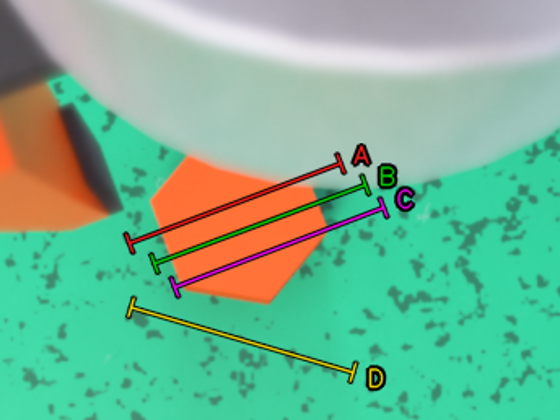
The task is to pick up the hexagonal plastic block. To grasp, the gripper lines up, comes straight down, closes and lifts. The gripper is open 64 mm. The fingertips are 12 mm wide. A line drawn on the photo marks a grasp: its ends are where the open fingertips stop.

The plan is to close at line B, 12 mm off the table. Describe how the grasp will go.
It's held firmly, and lifts cleanly.
